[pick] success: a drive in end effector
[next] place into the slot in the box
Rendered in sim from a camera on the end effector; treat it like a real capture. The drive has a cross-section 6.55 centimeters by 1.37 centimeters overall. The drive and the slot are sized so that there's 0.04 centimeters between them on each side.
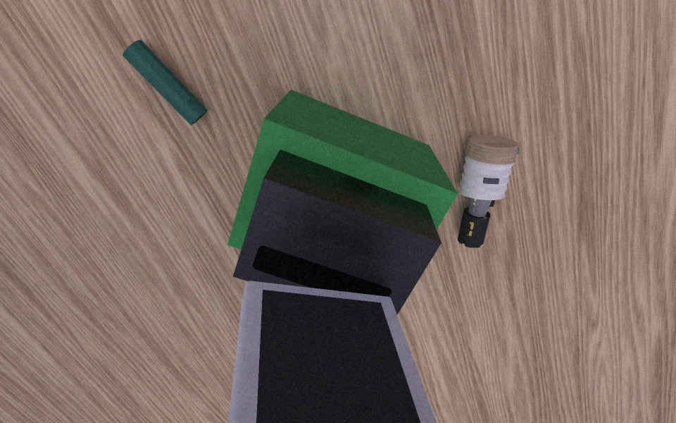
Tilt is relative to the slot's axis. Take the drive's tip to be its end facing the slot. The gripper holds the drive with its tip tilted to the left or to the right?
The tip is tilted to the left.
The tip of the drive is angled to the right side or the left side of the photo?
It is angled to the left side.
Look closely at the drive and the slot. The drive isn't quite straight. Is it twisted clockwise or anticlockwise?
anticlockwise
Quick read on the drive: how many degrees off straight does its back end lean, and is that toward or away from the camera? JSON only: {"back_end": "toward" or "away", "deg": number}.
{"back_end": "away", "deg": 2}
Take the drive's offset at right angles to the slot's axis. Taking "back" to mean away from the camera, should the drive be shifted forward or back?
forward
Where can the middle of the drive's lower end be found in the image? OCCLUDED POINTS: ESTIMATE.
(319, 299)
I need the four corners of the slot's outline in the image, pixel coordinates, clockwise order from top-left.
(259, 244), (393, 289), (381, 310), (251, 268)
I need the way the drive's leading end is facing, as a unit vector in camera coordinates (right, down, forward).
[-0.15, -0.51, 0.85]
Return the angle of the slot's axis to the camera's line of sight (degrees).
38°
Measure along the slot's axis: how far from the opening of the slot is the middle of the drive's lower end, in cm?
1.3 cm
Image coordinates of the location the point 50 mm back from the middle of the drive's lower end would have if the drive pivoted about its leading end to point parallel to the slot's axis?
(305, 403)
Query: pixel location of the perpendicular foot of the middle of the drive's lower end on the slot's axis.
(320, 297)
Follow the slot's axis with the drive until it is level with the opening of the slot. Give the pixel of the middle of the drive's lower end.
(321, 281)
